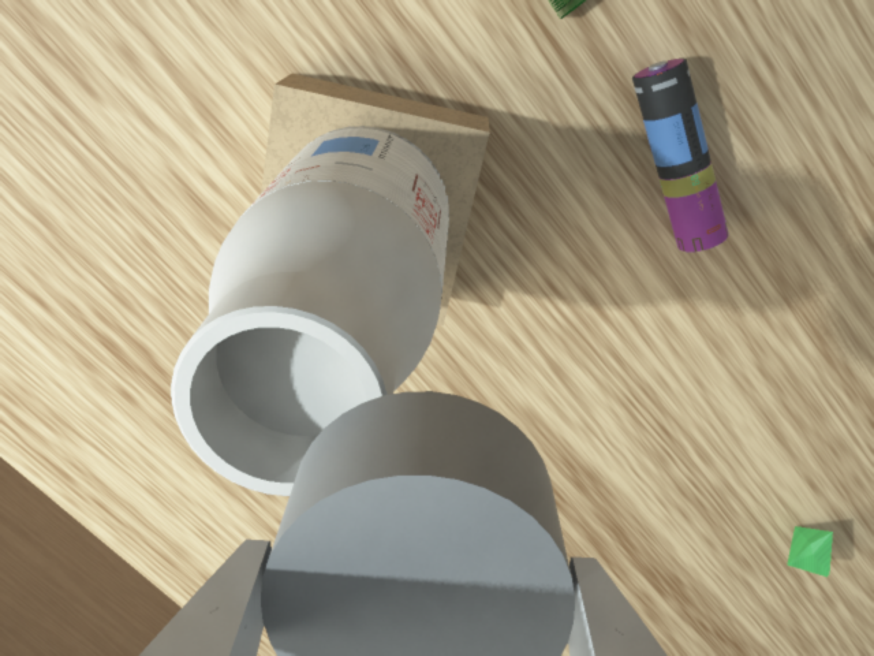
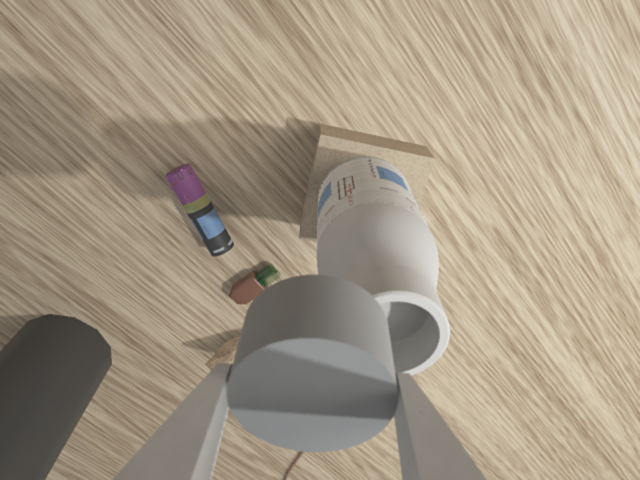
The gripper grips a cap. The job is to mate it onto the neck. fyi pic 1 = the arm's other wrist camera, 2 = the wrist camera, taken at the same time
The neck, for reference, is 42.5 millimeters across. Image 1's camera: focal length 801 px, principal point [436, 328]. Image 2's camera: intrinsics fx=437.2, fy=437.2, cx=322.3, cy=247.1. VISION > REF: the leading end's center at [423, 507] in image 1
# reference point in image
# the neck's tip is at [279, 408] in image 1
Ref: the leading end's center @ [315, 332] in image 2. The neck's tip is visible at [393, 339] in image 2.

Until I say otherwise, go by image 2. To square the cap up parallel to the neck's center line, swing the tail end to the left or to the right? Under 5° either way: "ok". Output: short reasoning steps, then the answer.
Leading end at [315, 332]
20 mm back along its center line: [313, 379]
If it were straight, that would be at [315, 376]
The difference has a component of 2.2 px to the left
At about 3.37 px/mm, that's 2.2 / 3.37 = 0.7 mm
Its tail end leans asin(0.7 / 20) = 2° that way, so its leading end points to the right
Final answer: ok

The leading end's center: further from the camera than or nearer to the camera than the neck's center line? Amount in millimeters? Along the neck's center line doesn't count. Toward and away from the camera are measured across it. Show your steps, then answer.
Image 2: leading end at [315, 332], neck at [393, 339]
Image 1: leading end at [423, 507], neck at [279, 408]
Let g be the gap along the axis, d the offset away from image 2's camera, and s the offset to the right in image 2
s ≈ -26.8 mm
In image 2 it looks -6.7 mm out along the axis: 0.66 g + 0.74 d + 0.09 s = -6.7
In image 1 it looks 6.8 mm out along the axis: 0.55 g - 0.72 d + 0.43 s = 6.8
Solving: g = 11.9 mm, d = -16.4 mm
Final answer: Nearer, 16.4 mm

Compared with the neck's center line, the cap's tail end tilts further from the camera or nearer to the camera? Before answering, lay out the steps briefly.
Leading end at [315, 332]
20 mm back along its center line: [313, 379]
If it were straight, that would be at [315, 376]
The difference has a component of 2.7 px further from the camera
At about 2.5 px/mm, that's 2.7 / 2.5 = 1.1 mm
Its tail end leans asin(1.1 / 20) = 3° that way, so its leading end points nearer to the camera
Final answer: Further
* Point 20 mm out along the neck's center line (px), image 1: [253, 468]
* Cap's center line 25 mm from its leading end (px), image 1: [418, 598]
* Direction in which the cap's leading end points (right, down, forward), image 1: [0.02, -0.36, 0.93]
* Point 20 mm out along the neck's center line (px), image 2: [401, 379]
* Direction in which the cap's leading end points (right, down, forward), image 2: [0.03, -0.53, 0.85]
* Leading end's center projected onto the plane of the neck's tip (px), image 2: [316, 310]
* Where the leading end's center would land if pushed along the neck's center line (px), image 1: [426, 469]

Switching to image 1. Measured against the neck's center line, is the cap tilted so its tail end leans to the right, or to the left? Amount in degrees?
Right, 1°
